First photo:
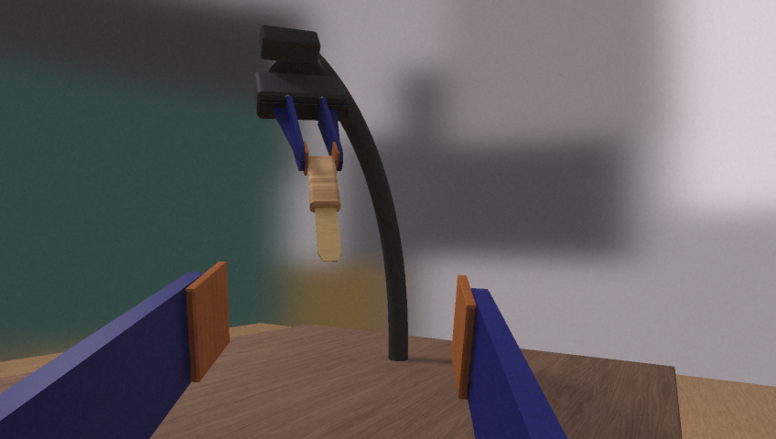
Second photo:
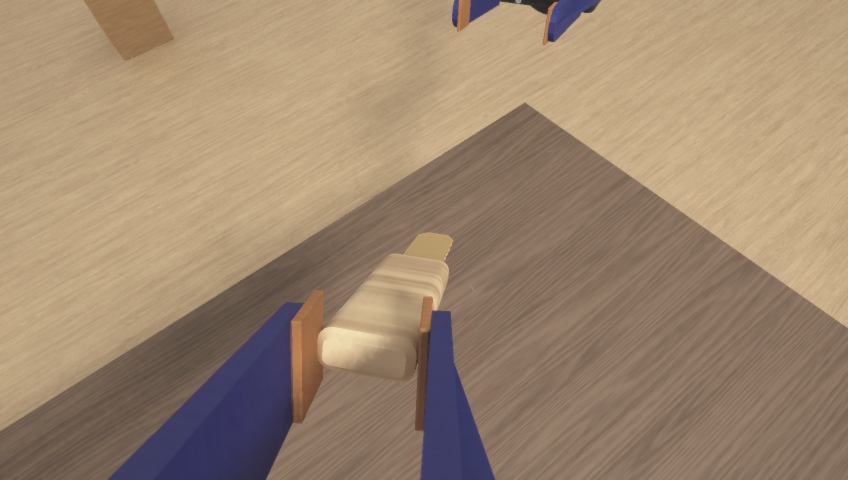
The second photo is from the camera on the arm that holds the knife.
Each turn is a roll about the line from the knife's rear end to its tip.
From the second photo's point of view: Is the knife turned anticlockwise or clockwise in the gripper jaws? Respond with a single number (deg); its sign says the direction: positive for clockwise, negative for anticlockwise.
4
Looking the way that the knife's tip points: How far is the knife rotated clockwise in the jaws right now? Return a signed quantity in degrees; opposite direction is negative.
4
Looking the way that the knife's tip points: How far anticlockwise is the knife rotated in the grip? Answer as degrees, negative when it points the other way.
-4
